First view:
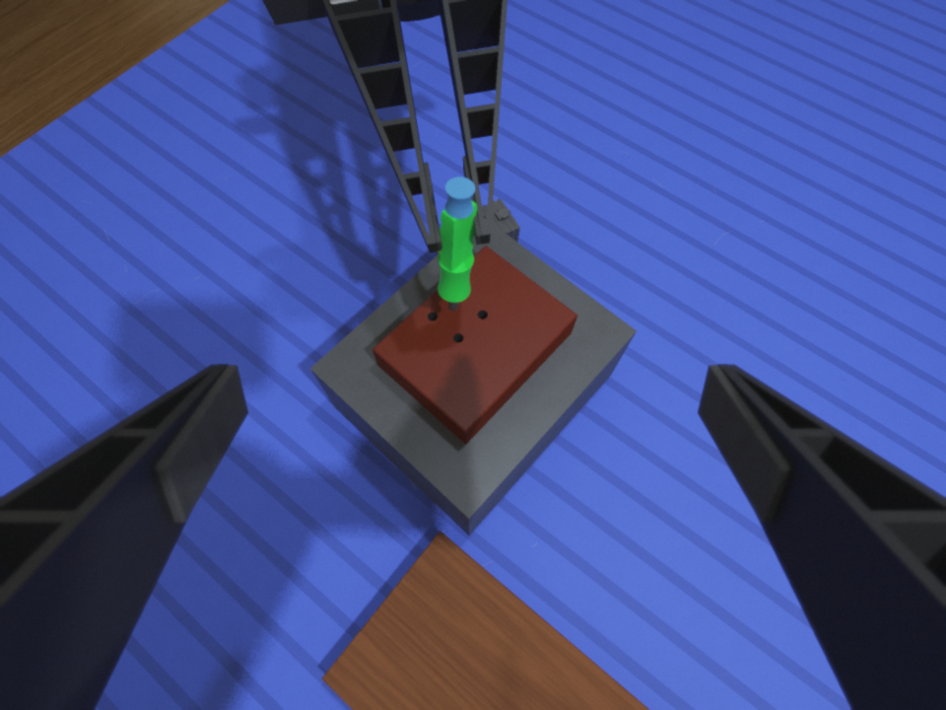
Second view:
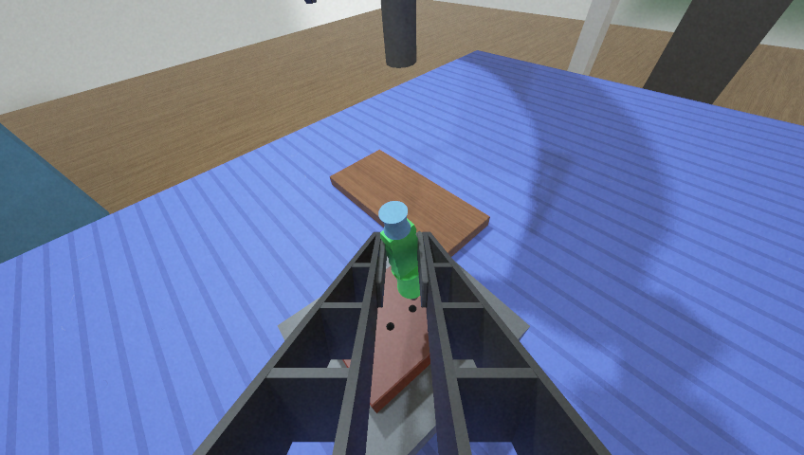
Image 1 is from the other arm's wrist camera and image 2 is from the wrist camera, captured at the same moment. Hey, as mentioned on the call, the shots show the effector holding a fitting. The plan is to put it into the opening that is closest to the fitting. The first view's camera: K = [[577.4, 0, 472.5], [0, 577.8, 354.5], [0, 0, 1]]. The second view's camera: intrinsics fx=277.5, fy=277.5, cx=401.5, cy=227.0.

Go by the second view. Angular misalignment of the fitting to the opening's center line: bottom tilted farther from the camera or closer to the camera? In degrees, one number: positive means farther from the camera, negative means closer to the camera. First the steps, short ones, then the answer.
If it were straight, the fitting would be seen about 27° from end-on
It's seen about 24° from end-on
Its back end leans 27 - 24 = 3° closer to the camera, so its bottom points farther from the camera
=> 3
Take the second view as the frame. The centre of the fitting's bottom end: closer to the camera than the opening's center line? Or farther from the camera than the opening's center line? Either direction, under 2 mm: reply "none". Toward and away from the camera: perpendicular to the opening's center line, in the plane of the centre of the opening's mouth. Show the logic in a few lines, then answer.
The second view: bottom at (413, 296), opening at (412, 308)
The first view: bottom at (453, 306), opening at (458, 338)
Let g be the gap along the axis, d the offset away from the second view's camera, and s the offset to the right in the second view
s ≈ 1.2 mm
In the second view it looks 6.3 mm out along the axis: 0.42 g + 0.91 d - 0.01 s = 6.3
In the first view it looks 14.2 mm out along the axis: 0.44 g - 0.89 d - 0.13 s = 14.2
Solving: g = 24.1 mm, d = -4.2 mm
=> closer
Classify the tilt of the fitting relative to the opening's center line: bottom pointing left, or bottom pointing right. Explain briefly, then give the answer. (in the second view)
Bottom at (413, 296)
50 mm back along its center line: (401, 246)
If it were straight, that would be at (410, 238)
The difference has a component of 9.0 px left
At about 2.46 px/mm, that's 9.0 / 2.46 = 3.7 mm
Its back end leans asin(3.7 / 50) = 4° that way, so its bottom points right
=> right
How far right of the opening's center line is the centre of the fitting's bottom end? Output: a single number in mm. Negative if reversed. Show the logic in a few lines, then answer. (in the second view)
Bottom at (413, 296), opening at (412, 308)
Gap along the axis ≈ 24.0 mm
Pushed straight in, it lands at (415, 315)
Its miss has a component of 1.9 px right
Scale that way ≈ 1.63 px/mm
Offset = 1.9 / 1.63 = 1.2 mm
=> 1.2
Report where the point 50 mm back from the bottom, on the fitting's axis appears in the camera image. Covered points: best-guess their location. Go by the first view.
(457, 231)
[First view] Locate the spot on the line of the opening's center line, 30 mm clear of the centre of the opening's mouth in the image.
(457, 307)
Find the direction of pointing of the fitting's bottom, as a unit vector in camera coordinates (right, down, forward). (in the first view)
[-0.06, 0.49, 0.87]
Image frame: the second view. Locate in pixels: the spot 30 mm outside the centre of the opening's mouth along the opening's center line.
(410, 284)
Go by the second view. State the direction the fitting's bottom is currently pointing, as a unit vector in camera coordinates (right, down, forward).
[0.13, 0.60, 0.79]
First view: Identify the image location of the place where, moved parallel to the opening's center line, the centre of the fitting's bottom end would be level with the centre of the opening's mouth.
(454, 330)
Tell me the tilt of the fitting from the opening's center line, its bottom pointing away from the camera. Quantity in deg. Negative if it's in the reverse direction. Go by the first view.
-5
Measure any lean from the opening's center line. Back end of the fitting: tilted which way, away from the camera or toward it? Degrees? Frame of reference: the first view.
Away from the camera, 5°
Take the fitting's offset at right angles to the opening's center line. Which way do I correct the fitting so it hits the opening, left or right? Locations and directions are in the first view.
right
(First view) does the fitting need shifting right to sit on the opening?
yes
